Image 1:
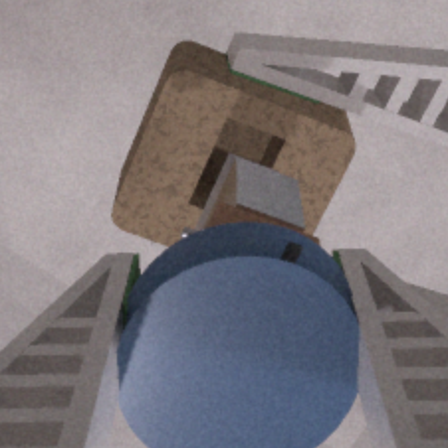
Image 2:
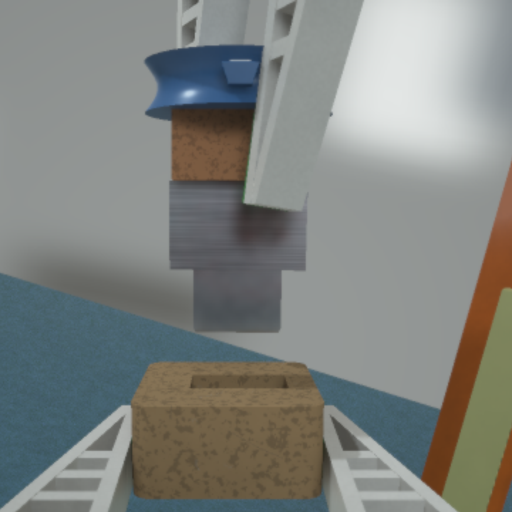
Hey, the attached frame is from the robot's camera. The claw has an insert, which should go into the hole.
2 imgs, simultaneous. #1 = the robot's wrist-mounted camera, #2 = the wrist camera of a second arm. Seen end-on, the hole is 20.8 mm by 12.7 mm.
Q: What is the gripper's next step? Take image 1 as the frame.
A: It's lined up and straight, so guide it straight in.
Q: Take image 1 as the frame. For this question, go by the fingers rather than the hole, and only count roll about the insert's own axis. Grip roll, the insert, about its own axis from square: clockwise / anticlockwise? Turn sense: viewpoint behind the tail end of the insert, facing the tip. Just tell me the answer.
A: Clockwise
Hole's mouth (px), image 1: [236, 172]
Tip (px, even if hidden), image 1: [235, 200]
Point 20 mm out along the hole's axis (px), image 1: [237, 219]
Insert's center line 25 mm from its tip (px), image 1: [236, 266]
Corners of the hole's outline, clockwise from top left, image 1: [227, 117], [285, 139], [244, 224], [187, 203]
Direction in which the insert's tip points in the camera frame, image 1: [-0.01, -0.41, 0.91]
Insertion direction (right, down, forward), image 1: [-0.01, -0.42, 0.91]
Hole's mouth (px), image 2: [238, 381]
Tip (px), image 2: [236, 328]
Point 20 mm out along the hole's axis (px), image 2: [239, 290]
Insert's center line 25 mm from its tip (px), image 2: [237, 211]
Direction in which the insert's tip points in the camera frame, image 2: [-0.01, 0.98, 0.18]
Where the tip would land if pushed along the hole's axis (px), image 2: [236, 381]
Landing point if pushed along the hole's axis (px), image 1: [234, 174]
